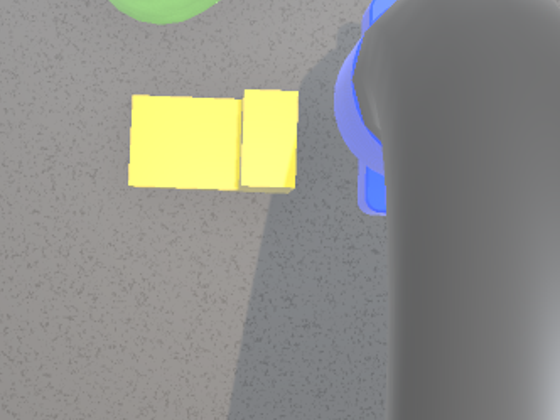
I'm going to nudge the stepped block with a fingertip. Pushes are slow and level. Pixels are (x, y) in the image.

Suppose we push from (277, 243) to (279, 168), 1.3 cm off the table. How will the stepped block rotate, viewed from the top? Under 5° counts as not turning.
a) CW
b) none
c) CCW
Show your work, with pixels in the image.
In the image, it goes mostly up.
The center of mass is at (237, 143).
The push's line passes right of the center of mass.
Pushing up, right of the center of mass, turns it counterclockwise.
Answer: c
